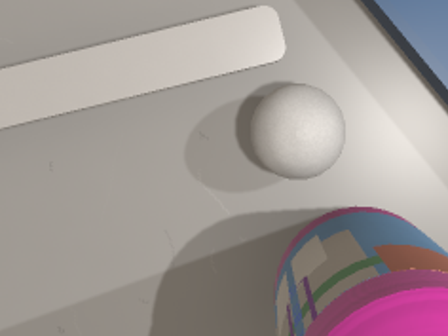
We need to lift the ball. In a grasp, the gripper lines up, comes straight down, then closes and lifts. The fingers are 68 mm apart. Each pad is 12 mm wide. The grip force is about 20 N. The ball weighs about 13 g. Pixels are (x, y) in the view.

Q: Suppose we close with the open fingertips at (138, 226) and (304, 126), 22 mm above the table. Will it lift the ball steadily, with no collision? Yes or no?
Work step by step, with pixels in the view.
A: Way in: a finger hits the ball at (309, 129).
Answer: No
